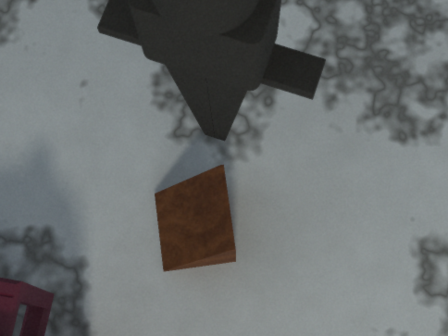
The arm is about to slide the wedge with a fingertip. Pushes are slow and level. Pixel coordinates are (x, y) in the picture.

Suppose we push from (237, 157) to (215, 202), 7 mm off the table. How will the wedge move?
It slides along with almost no turn.
